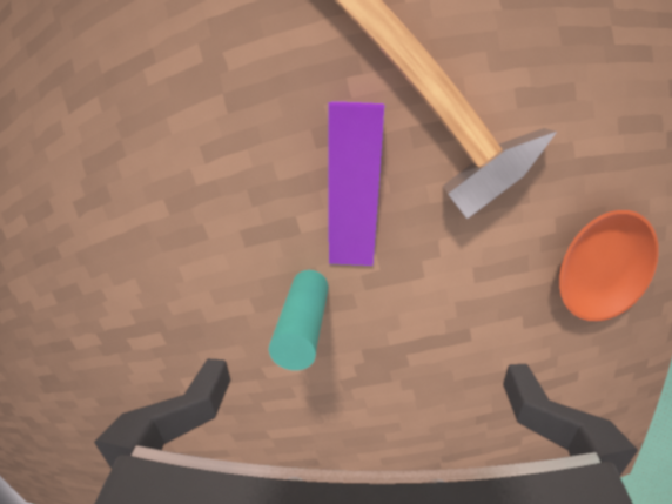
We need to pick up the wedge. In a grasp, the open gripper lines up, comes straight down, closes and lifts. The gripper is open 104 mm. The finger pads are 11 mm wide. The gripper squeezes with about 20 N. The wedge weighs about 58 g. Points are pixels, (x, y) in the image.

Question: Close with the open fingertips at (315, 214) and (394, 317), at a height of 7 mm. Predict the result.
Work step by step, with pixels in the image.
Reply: Way in: clear.
The fingers overlap it by 4 mm from their tips.
They only catch its edge, so the first finger pushes it aside.
Answer: A finger catches its edge, and pushes it aside.
